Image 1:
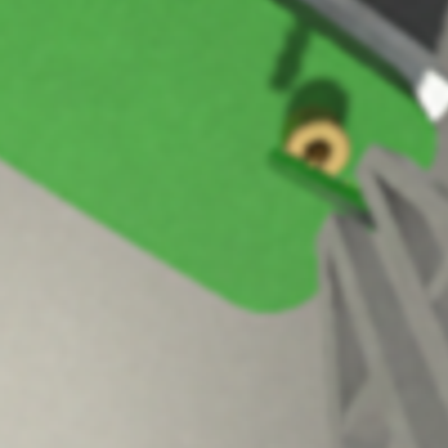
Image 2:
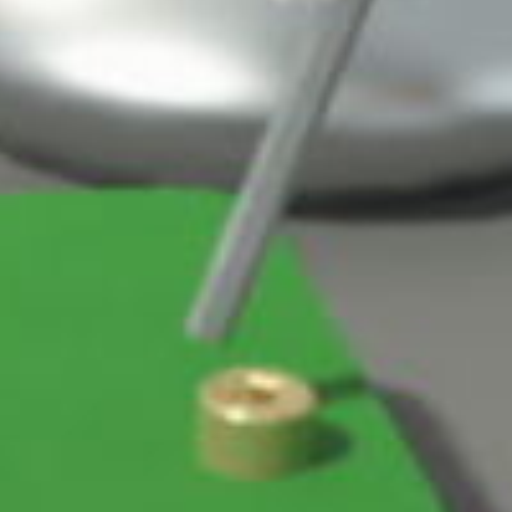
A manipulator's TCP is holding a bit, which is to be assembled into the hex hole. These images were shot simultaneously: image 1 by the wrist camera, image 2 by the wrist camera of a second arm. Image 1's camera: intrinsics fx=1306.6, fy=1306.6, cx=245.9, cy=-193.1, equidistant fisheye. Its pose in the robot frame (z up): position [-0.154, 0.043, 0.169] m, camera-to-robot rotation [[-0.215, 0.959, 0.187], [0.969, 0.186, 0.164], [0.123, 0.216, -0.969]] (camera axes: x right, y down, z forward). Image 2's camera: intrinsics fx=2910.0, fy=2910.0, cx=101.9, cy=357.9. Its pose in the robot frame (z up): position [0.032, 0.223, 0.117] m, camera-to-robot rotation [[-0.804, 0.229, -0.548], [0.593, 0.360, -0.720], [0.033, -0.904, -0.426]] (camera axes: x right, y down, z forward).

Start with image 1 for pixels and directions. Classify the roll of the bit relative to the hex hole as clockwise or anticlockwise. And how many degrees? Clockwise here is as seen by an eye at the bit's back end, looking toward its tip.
Unclear from this view: probably between 10° clockwise and 35° anticlockwise. A closer look or another angle would help.
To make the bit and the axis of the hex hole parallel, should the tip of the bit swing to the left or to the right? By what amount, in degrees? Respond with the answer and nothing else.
Right, 15°
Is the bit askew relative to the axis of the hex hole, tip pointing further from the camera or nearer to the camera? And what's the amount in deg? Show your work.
Tip at [277, 158]
20 mm back along its center line: [340, 194]
If it were straight, that would be at [304, 244]
The difference has a component of 30.7 px nearer to the camera
At about 7.9 px/mm, that's 30.7 / 7.9 = 3.9 mm
Its back end leans asin(3.9 / 20) = 11° that way, so its tip points further from the camera
Answer: Further, 11°
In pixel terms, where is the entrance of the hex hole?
[318, 153]
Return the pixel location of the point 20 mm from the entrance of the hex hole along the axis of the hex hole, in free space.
[350, 236]
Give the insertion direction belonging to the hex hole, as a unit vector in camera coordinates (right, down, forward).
[-0.12, -0.22, 0.97]
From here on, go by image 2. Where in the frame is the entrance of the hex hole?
[257, 390]
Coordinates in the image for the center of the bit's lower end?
[206, 337]
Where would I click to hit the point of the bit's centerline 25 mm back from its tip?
[341, 12]
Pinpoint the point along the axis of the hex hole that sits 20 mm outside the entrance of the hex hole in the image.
[274, 120]
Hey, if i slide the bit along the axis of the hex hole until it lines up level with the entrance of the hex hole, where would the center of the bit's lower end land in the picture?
[205, 364]
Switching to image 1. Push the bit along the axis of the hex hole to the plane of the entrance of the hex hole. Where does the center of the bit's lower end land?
[274, 150]
